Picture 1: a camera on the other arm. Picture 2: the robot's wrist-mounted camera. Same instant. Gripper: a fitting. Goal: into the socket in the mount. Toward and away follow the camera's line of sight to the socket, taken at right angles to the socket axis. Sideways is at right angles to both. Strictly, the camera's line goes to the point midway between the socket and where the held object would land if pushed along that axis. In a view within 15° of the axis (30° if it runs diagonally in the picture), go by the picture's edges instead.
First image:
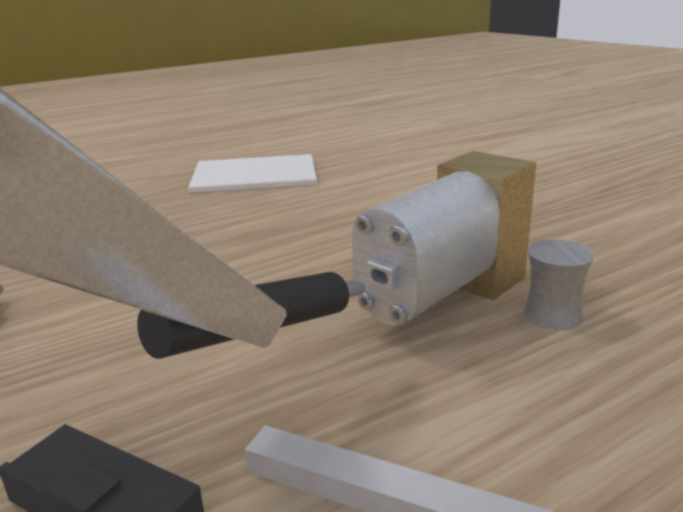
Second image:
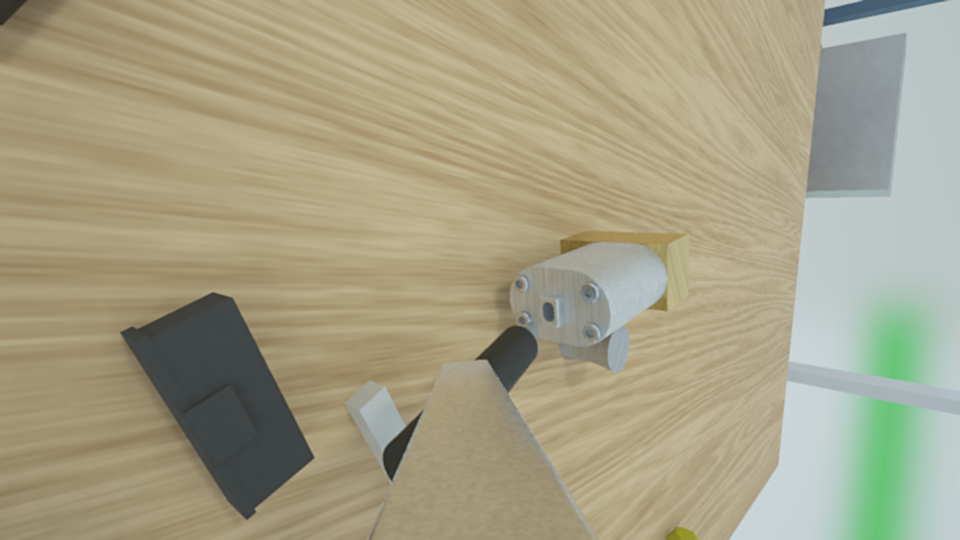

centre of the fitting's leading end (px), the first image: (358, 286)
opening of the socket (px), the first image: (379, 276)
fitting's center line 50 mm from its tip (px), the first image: (198, 321)
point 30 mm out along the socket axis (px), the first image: (297, 320)
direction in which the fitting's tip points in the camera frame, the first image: [0.65, -0.09, 0.76]
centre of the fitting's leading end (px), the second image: (533, 329)
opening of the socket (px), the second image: (548, 312)
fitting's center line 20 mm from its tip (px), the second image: (503, 362)
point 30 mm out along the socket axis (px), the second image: (480, 347)
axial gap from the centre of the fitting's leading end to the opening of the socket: 10 mm
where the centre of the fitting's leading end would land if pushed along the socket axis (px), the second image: (553, 318)
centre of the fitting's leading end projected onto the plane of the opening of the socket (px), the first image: (384, 272)
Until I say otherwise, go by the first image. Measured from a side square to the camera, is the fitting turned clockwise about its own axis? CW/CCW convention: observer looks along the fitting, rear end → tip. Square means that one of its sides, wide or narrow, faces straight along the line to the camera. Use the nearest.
yes
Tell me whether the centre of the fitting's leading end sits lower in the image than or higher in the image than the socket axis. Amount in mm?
0 mm
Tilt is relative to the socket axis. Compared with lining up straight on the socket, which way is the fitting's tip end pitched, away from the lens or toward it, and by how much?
Away from the lens, 11°
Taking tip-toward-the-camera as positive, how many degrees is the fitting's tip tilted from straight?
-11 degrees
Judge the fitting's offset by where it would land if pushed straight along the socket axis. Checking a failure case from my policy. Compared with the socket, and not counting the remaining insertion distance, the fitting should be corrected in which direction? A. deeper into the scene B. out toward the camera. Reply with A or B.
A
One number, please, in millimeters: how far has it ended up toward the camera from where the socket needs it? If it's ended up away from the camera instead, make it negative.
+2 mm
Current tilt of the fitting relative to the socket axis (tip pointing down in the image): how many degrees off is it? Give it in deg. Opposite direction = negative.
+10
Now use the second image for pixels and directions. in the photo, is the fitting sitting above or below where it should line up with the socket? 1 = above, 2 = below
2
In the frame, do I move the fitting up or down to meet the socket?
up
